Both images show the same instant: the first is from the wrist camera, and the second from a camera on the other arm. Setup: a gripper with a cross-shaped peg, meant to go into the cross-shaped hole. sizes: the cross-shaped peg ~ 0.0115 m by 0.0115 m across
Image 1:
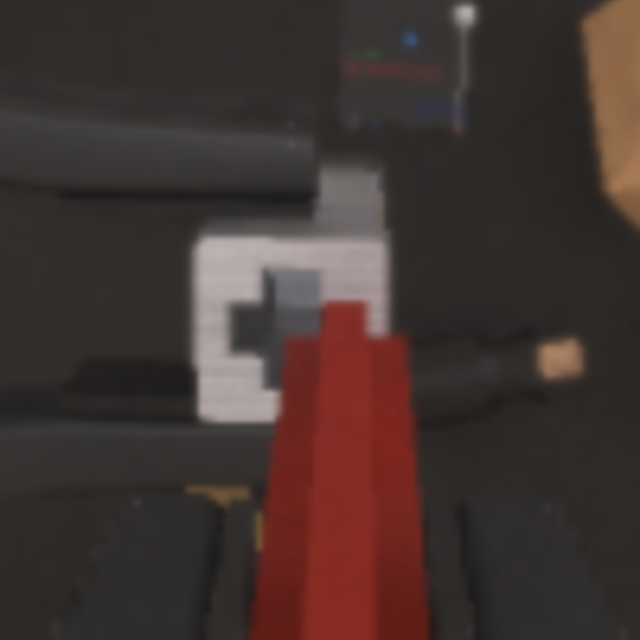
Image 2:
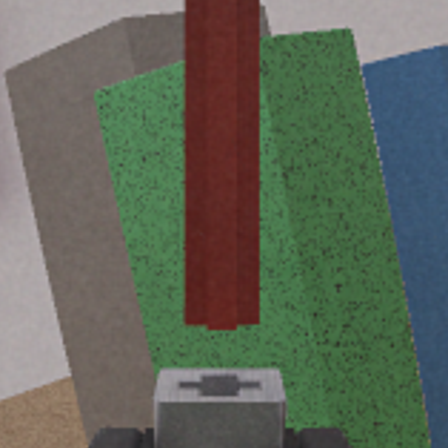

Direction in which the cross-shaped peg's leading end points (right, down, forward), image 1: [0.02, -0.11, 0.99]
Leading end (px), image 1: (345, 357)
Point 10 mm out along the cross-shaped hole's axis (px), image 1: (288, 357)
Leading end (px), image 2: (221, 322)
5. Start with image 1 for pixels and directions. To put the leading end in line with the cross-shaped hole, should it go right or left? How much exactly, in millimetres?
5 mm left
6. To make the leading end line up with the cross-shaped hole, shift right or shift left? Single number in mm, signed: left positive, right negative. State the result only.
5
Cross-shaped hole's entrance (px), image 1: (291, 331)
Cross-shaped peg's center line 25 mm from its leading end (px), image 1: (344, 434)
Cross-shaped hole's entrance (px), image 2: (219, 384)
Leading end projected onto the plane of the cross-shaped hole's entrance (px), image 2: (221, 375)
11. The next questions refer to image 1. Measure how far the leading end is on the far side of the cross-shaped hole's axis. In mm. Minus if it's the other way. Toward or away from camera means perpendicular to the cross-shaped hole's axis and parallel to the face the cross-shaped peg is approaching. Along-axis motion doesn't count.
0
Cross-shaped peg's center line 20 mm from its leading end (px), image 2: (221, 193)
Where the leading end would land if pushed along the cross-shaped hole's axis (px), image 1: (345, 334)
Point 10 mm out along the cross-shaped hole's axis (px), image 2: (219, 319)
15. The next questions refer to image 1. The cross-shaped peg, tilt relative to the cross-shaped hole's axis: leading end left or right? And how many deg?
0°
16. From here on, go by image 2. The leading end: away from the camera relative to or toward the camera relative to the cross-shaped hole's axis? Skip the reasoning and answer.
Away
